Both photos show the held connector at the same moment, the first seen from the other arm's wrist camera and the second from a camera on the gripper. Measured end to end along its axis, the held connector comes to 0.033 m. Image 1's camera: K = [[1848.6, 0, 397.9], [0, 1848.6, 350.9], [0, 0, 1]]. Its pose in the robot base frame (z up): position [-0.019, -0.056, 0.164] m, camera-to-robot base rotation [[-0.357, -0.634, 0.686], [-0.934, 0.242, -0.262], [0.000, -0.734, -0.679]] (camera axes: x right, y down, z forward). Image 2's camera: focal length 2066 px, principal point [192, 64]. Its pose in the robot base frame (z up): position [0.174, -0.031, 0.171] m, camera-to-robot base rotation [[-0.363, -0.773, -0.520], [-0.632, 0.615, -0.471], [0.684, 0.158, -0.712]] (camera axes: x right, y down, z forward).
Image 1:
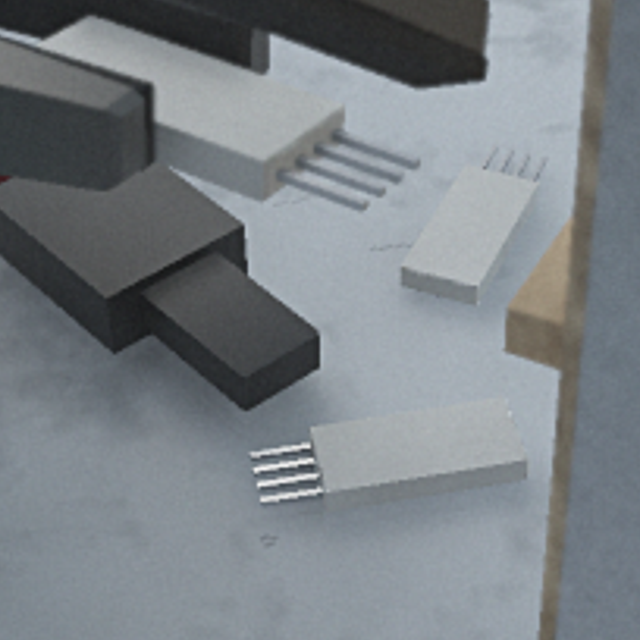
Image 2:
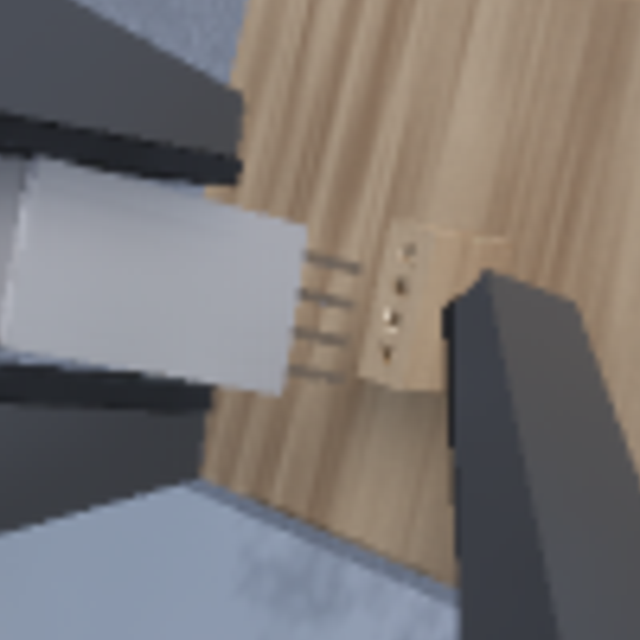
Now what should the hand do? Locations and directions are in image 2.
Swing the held connector's back end 4 degrees down in the image, pivoting on its tip. Roll it 9 degrees clockwise, as seen from its back end. Move the held connector 1.8 mm up in the image and 5.5 mm farther from the camera. Then slide it straight in.
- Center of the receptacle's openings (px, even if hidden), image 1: [538, 282]
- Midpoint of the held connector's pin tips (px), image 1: [392, 184]
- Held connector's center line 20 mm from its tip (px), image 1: [172, 104]
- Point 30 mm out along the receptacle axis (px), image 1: [194, 171]
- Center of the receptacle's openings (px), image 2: [396, 303]
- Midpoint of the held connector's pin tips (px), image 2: [348, 324]
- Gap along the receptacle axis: 11.8 mm
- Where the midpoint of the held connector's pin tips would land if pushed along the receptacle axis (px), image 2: [452, 335]
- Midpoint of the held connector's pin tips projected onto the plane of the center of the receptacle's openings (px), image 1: [537, 230]
